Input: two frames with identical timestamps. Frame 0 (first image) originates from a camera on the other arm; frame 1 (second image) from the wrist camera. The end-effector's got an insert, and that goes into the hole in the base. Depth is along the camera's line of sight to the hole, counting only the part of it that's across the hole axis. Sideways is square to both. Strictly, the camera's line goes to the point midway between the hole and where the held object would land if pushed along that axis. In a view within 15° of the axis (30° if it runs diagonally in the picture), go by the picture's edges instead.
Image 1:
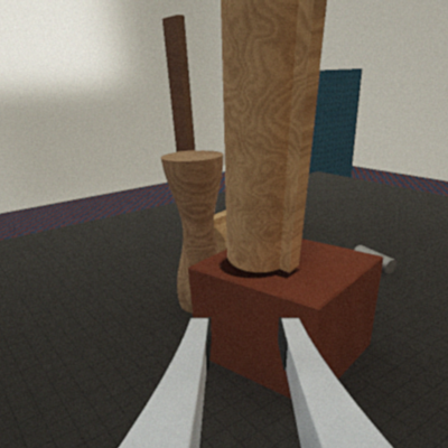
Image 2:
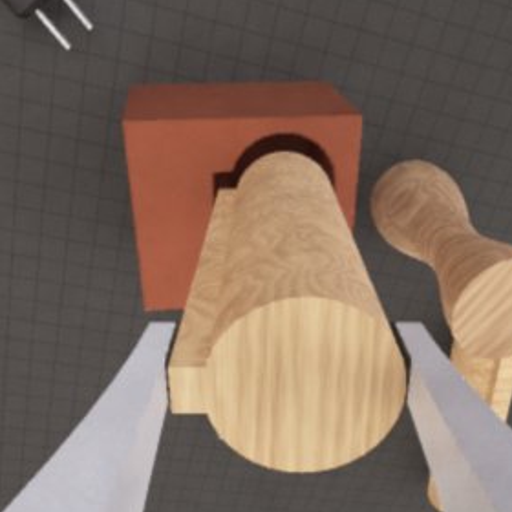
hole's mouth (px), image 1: (254, 263)
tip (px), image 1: (258, 254)
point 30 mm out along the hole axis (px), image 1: (253, 216)
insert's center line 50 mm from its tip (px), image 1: (261, 177)
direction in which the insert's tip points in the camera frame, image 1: [0.01, 0.75, 0.66]
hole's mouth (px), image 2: (283, 187)
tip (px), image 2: (284, 201)
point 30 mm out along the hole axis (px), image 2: (295, 214)
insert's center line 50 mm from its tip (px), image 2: (288, 238)
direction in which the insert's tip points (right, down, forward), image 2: [-0.01, -0.44, 0.90]
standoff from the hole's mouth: 0.0042 m
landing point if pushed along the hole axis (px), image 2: (282, 198)
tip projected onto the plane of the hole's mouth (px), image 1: (258, 260)
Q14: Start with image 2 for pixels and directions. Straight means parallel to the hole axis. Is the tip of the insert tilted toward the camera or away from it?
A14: away
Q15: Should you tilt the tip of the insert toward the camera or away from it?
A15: toward
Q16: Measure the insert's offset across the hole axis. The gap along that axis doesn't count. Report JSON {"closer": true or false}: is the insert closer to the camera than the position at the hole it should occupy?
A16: {"closer": false}
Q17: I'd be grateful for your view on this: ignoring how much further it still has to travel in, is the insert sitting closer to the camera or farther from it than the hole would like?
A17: farther
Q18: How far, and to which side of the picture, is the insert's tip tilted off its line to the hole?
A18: 4° to the right
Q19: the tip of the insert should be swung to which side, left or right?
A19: left
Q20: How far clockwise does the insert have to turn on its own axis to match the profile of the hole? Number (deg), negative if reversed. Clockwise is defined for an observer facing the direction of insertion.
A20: 0
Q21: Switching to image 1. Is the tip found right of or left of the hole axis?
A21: right
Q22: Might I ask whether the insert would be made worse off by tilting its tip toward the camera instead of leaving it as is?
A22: No
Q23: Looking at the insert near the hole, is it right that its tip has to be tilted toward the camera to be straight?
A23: Yes
